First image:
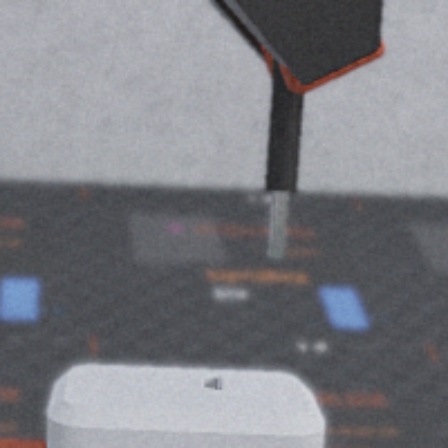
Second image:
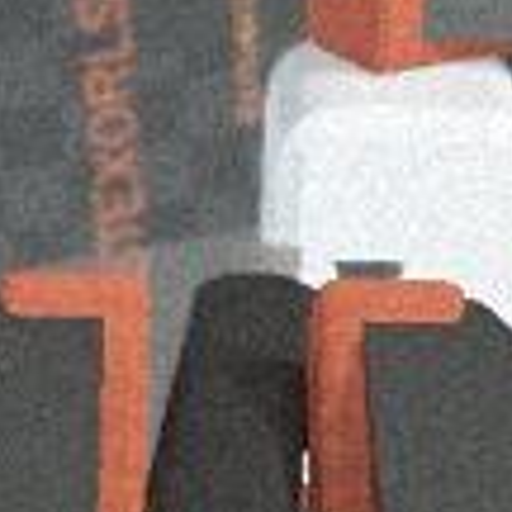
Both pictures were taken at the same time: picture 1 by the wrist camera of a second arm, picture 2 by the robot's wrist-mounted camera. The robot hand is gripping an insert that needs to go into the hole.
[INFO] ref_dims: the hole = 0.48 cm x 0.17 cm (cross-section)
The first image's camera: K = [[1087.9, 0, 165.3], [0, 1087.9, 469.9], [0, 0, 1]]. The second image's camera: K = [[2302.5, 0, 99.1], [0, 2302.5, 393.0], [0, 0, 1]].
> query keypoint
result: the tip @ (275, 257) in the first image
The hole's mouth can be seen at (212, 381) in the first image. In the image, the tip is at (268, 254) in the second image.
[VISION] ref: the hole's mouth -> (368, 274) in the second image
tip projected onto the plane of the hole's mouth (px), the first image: (266, 364)
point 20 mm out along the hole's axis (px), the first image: (225, 189)
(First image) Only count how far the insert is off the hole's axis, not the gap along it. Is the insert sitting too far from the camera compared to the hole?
Yes
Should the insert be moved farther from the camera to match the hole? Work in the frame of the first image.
No
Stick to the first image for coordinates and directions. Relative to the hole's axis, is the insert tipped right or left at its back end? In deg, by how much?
0°
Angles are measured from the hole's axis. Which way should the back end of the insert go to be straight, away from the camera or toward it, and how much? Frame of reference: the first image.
Toward the camera, 7 degrees.
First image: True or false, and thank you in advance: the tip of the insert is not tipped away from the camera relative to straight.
True
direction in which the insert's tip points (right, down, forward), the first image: [-0.05, 0.96, 0.26]
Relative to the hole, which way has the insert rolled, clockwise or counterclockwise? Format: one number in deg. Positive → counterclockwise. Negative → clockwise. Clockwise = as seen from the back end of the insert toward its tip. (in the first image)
0
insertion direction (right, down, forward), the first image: [-0.05, 0.93, 0.38]
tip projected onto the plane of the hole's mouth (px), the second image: (260, 181)
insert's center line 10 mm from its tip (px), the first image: (282, 161)
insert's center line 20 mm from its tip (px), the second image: (240, 399)
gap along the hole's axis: 12.1 mm
